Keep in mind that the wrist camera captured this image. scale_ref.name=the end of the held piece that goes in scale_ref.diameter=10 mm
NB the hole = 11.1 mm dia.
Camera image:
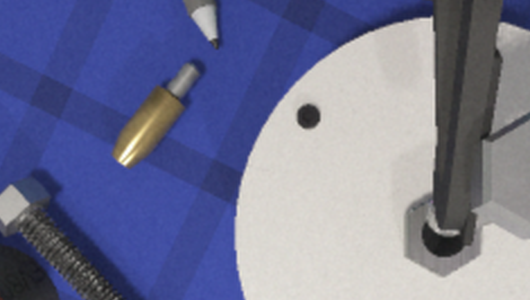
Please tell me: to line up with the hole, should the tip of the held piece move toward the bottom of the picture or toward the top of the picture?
Down

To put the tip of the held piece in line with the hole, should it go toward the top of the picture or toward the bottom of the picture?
Down

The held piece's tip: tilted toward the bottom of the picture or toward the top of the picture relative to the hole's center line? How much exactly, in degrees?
Down, 1.6°

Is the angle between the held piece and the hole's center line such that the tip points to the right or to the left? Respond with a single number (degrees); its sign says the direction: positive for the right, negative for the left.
-0.5

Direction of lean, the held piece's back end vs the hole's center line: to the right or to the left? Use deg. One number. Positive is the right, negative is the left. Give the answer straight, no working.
0.5
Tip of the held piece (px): (447, 214)
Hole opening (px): (444, 234)
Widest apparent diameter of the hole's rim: 47 px
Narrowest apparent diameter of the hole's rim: 46 px
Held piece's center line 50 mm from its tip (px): (511, 184)
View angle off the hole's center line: 10.7°
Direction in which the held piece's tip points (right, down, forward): [-0.02, -0.05, 1.00]

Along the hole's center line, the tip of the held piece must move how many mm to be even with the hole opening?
Hard to tell from nearly end-on: about 8 to 28 mm. A side view would help.
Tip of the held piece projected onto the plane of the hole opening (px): (439, 217)
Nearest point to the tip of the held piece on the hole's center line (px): (454, 232)
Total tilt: 1.7°
